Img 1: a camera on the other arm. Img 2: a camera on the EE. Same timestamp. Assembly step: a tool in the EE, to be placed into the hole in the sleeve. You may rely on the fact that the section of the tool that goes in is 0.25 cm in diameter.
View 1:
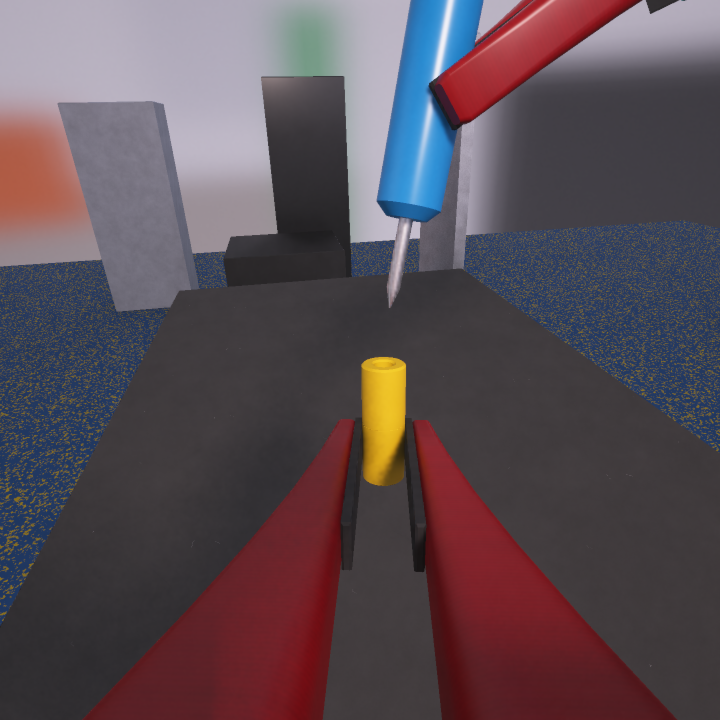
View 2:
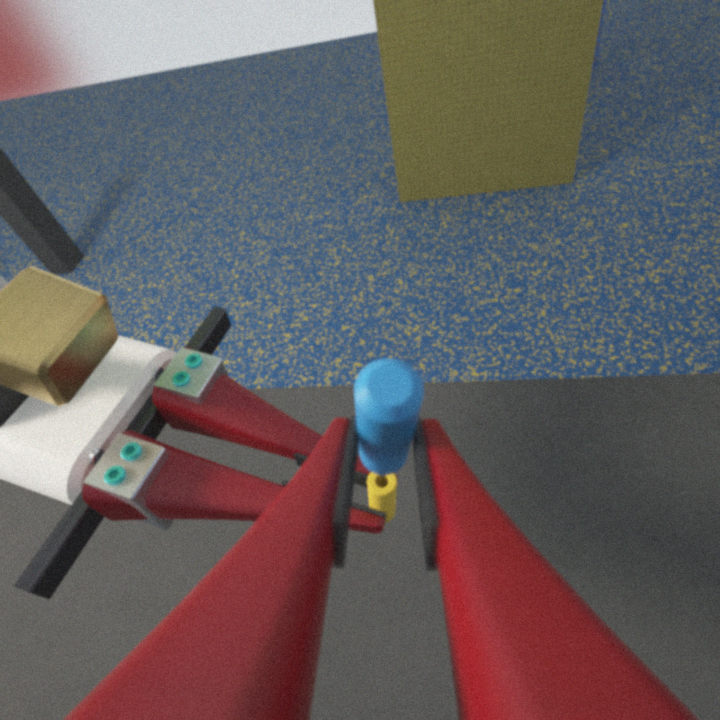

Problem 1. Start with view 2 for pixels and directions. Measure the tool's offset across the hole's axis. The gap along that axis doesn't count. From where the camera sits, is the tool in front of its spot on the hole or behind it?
in front
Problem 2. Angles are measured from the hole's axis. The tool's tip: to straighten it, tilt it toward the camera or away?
Toward, by 11°.
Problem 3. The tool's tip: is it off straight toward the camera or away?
Away, by 11°.
